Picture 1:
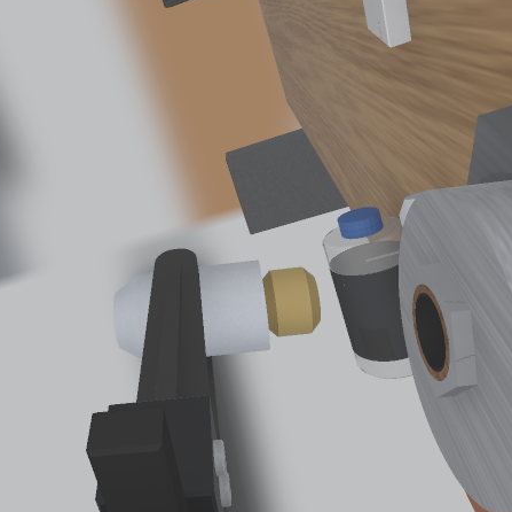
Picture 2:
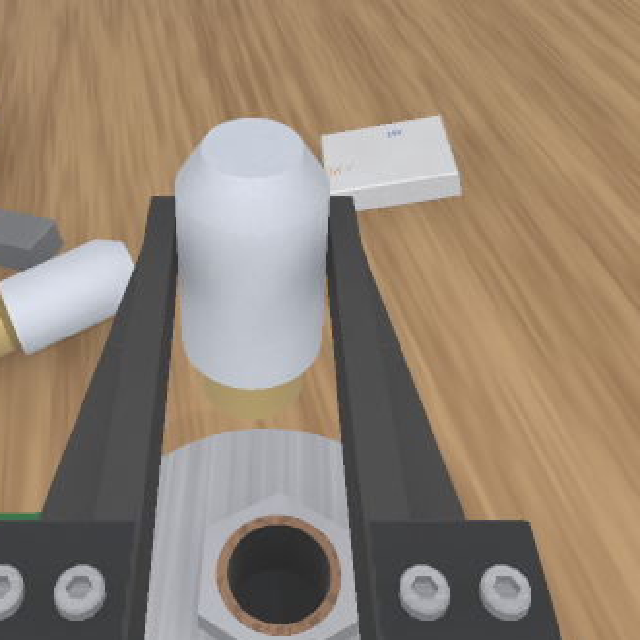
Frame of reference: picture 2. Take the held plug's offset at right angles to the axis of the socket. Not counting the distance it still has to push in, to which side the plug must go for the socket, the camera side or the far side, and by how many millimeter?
To the camera side, 20.9 mm.
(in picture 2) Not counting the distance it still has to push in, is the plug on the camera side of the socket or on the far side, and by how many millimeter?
On the far side, 20.9 mm.
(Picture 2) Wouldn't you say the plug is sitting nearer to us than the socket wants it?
No
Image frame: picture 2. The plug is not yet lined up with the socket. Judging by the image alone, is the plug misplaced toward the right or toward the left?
Toward the left
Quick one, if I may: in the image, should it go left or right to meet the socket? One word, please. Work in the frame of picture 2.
right
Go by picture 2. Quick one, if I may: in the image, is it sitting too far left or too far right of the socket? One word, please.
left
